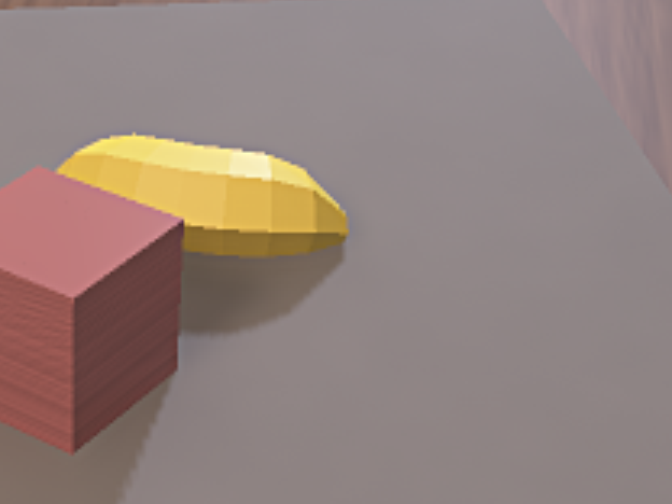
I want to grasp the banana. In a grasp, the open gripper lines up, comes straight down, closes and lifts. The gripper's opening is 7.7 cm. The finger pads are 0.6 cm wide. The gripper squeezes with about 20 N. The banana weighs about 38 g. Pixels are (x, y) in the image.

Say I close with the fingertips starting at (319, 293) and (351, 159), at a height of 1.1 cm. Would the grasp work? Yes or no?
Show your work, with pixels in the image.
Way in: clear.
The fingers overlap it by 0.4 cm from their tips.
They only catch its edge, so the first finger pushes it aside.
Answer: No
